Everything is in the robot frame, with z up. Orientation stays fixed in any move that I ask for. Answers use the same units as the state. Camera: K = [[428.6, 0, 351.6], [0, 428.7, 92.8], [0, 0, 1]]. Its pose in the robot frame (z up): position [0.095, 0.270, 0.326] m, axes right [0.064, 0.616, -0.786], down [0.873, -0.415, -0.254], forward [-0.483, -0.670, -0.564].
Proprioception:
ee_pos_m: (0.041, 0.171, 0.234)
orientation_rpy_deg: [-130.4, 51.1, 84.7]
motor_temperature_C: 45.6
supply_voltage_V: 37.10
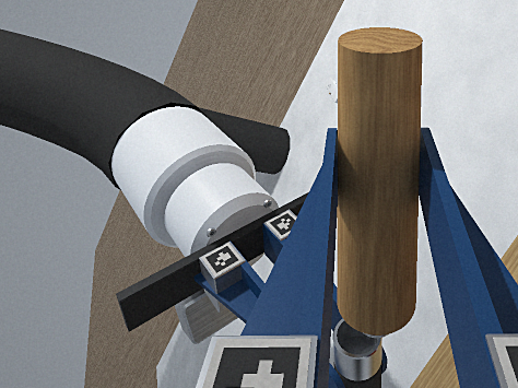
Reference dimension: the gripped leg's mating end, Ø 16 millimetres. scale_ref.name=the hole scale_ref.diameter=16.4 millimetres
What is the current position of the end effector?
(0.041, 0.171, 0.234)

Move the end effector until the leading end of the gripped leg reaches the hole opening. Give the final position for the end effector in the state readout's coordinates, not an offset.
(0.045, 0.162, 0.236)

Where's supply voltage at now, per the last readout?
37.10 V

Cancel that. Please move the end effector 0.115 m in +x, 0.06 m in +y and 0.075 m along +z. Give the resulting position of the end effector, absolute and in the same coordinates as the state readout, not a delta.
(0.156, 0.231, 0.309)
